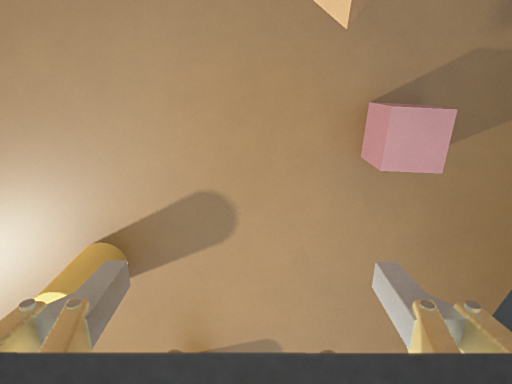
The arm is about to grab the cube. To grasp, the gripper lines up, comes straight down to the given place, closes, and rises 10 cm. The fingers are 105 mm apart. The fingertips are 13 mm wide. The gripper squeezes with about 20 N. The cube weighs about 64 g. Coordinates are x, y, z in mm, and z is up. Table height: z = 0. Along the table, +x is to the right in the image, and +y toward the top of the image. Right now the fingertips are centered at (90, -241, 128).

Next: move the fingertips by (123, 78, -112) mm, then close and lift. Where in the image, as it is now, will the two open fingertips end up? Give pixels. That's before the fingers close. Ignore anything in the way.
(356, 80) and (510, 82)

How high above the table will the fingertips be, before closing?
17 mm

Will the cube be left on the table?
Yes.

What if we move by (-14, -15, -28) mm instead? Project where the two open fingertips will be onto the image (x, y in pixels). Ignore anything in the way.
(124, 269) and (324, 270)

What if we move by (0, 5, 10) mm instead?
(118, 276) and (383, 277)

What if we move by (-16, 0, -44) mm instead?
(128, 229) and (316, 230)

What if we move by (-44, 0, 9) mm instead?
(10, 287) and (273, 288)

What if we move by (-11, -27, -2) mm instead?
(114, 323) and (342, 324)

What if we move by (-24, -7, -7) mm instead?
(83, 278) and (313, 279)
